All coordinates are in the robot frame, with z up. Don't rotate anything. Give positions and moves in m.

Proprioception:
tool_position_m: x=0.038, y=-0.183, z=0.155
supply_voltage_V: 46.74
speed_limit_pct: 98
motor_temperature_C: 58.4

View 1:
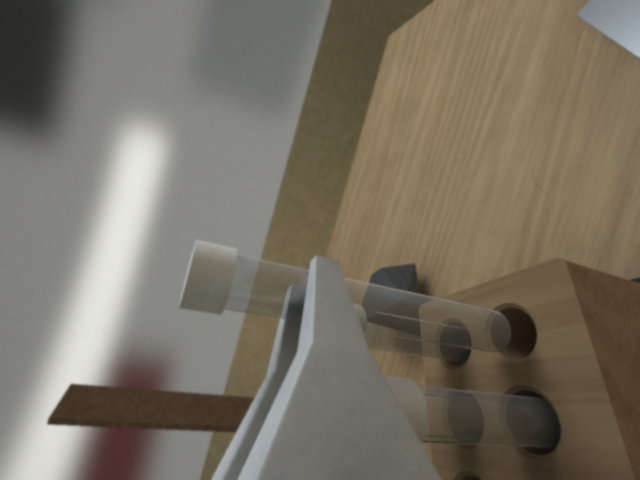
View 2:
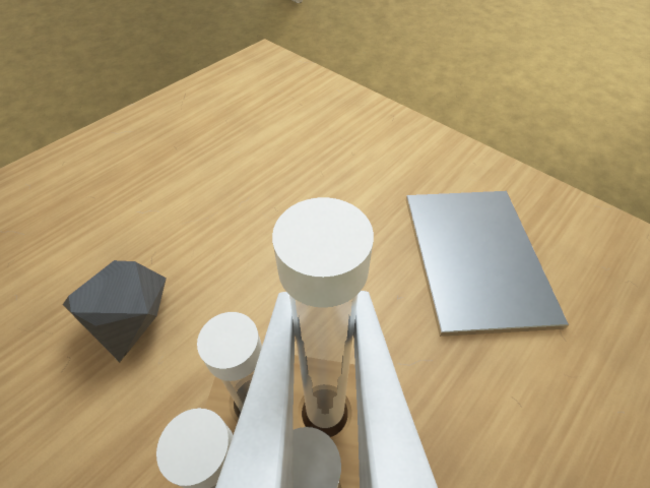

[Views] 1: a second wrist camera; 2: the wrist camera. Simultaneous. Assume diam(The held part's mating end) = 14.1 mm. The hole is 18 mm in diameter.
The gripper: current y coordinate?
-0.183 m
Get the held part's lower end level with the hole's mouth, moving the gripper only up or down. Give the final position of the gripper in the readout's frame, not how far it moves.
x=0.038, y=-0.183, z=0.147
